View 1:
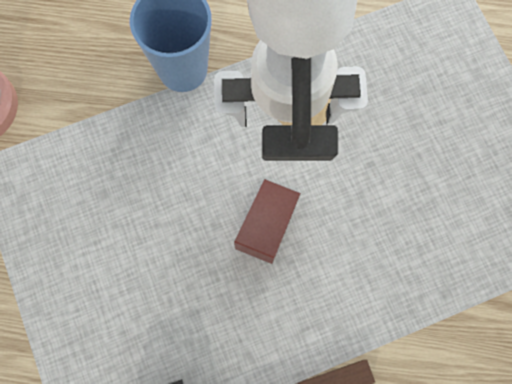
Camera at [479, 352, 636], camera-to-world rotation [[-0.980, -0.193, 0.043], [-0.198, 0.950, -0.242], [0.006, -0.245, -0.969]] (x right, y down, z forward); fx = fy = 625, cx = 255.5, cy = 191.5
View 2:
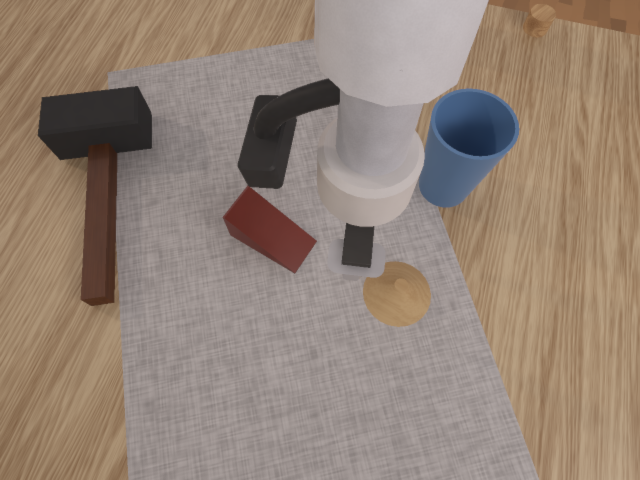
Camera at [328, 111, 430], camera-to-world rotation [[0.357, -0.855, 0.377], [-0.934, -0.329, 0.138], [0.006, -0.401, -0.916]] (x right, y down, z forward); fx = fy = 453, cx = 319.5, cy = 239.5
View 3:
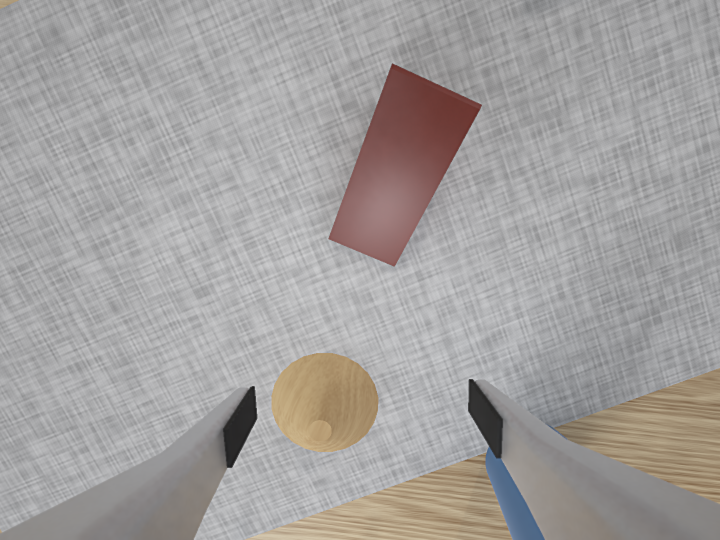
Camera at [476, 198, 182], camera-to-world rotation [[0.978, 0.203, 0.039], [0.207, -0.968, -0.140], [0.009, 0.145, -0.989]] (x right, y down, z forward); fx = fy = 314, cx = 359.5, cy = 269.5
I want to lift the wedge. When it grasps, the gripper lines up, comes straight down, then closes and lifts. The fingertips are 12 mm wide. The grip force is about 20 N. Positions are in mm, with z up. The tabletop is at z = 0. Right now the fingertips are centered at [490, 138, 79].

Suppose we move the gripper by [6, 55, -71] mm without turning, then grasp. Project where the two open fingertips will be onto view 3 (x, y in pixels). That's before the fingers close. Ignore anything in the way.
[323, 241] and [458, 237]

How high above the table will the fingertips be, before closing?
8 mm

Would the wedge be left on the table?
Yes.
